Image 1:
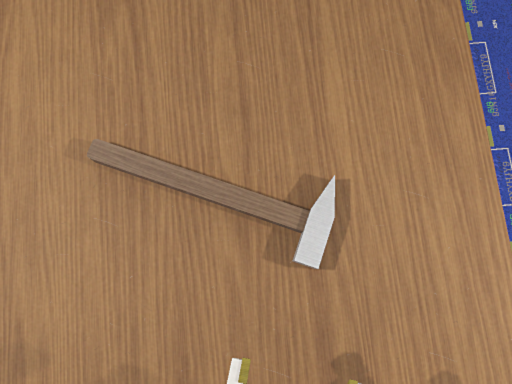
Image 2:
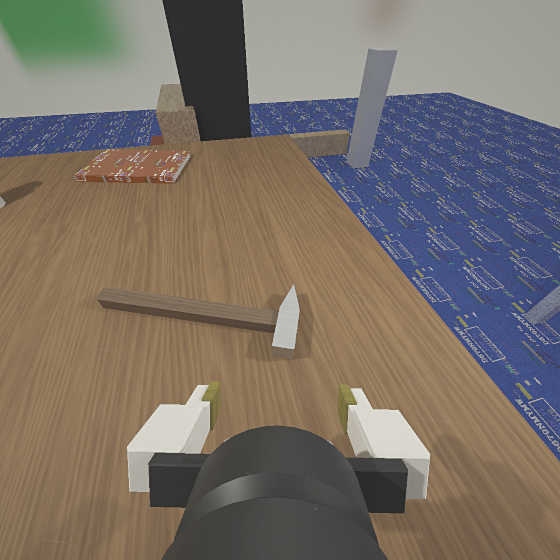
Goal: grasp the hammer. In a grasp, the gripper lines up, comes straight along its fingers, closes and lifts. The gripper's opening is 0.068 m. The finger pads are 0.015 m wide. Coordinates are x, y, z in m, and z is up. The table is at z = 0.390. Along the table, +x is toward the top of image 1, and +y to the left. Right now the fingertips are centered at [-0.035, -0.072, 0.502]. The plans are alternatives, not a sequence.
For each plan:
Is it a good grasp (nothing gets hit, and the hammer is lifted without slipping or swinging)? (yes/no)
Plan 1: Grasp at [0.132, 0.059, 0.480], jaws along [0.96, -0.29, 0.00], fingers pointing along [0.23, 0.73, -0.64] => no
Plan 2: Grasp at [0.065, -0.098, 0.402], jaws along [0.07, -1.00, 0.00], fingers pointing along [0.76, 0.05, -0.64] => yes
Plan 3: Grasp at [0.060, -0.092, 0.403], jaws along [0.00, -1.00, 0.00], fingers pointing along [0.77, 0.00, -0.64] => yes
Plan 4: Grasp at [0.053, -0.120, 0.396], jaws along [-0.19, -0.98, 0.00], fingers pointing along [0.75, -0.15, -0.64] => no
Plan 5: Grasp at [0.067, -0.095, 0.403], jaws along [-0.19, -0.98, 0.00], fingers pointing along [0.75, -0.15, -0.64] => yes
